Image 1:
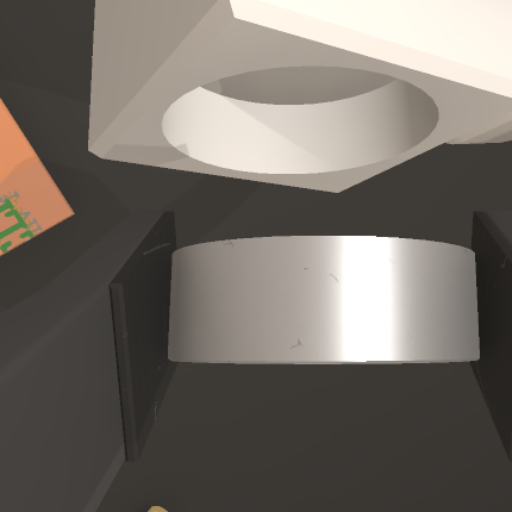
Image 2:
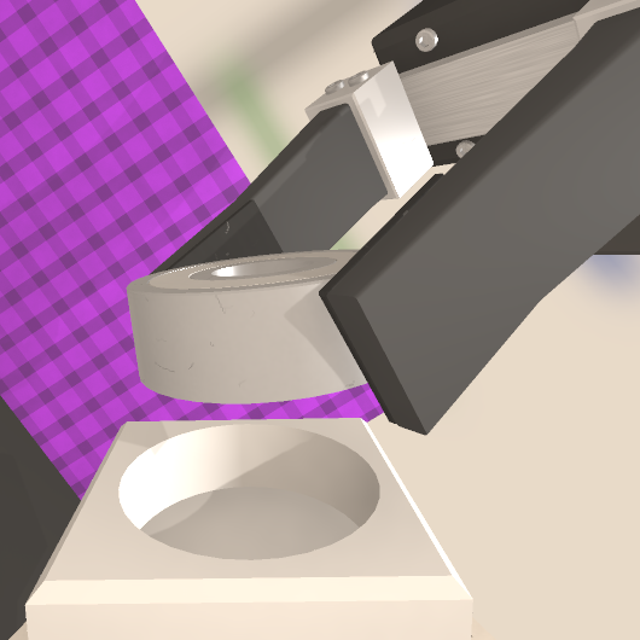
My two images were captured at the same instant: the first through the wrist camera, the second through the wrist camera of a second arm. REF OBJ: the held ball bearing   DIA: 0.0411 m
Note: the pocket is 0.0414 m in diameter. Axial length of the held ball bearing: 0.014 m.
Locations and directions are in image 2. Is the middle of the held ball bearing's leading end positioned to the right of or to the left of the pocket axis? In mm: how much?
right, 4.0 mm
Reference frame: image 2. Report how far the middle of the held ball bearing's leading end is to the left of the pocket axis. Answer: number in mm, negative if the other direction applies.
-4.0
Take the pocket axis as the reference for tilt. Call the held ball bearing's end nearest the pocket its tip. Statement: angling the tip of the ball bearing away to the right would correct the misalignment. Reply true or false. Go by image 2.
false
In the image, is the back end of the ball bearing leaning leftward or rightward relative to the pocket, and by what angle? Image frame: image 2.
Leftward, 5.3°
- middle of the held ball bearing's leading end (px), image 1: [323, 258]
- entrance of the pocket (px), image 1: [301, 130]
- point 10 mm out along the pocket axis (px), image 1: [304, 193]
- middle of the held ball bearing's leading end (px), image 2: [271, 353]
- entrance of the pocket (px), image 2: [248, 475]
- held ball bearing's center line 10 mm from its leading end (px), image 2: [264, 290]
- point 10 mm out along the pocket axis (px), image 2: [247, 417]
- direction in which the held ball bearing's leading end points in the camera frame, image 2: [0.11, 0.98, 0.16]
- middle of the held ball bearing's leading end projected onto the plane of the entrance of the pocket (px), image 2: [272, 475]
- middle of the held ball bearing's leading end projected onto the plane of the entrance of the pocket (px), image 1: [316, 121]
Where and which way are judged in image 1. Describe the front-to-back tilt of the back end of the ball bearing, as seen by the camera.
Leaning away from the camera
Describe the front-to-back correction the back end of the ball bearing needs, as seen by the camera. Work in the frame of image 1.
Leaning toward the camera
